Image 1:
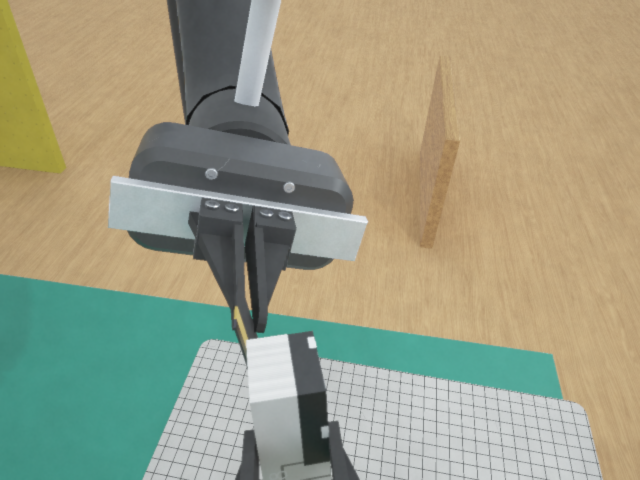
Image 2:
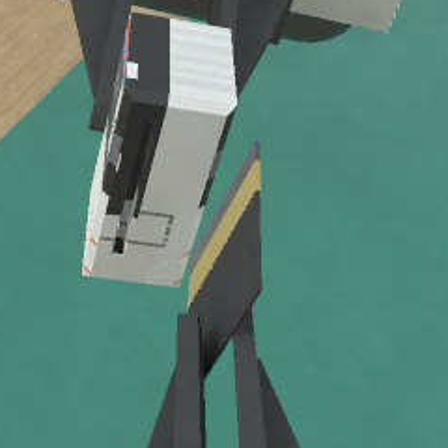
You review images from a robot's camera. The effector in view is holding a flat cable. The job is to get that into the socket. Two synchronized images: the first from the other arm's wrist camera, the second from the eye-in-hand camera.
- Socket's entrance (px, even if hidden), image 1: (298, 383)
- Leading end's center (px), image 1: (247, 366)
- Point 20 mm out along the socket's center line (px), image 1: (290, 336)
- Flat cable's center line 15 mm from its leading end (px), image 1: (248, 333)
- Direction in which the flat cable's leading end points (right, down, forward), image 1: [0.11, 0.46, -0.88]
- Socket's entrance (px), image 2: (133, 192)
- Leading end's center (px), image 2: (223, 203)
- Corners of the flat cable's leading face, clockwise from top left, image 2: (253, 143), (258, 144), (195, 257), (191, 256)
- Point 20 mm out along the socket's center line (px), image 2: (128, 289)
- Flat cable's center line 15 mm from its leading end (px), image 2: (221, 279)
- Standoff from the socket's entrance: 5 mm
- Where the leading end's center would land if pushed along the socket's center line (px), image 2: (221, 182)
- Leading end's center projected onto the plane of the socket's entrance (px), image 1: (248, 378)
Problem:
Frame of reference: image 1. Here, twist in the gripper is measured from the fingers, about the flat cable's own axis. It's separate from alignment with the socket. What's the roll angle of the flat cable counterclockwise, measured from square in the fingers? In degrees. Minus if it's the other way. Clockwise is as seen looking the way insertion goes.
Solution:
-25
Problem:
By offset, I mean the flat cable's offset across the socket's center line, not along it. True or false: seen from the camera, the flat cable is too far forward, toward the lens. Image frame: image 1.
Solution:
True
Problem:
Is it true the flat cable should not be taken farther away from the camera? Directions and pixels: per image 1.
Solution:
No
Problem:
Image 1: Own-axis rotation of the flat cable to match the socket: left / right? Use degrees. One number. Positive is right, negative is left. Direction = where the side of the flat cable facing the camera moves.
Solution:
7
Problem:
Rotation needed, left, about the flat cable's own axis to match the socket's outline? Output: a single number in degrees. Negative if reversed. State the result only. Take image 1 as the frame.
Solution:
-7
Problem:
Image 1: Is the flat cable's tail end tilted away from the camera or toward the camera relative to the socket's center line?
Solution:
Away
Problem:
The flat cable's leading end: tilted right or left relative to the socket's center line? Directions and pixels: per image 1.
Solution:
Left
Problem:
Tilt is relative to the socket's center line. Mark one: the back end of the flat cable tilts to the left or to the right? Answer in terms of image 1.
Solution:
right
